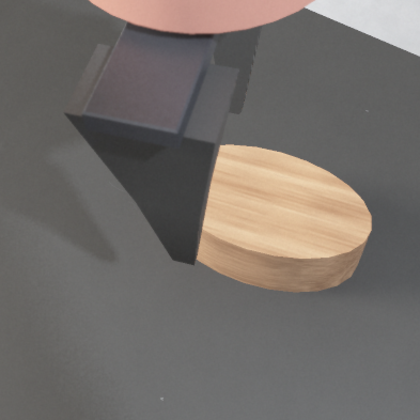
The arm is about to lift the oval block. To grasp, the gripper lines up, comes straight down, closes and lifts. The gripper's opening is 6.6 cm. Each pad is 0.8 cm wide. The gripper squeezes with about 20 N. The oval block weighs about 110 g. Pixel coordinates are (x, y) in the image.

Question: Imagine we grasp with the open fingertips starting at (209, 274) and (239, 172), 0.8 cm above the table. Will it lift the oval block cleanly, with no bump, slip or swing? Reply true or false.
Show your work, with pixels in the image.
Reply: Way in: clear.
The fingers overlap it by 3.1 cm from their tips.
Width at the pads: 5.6 cm
Once gripped, the pads press on it about 10° from head-on.
Weight: about 110 g
Center of mass: (262, 217), 2.0 cm horizontally from the middle of where it's gripped
The pads can hold that.
Answer: true
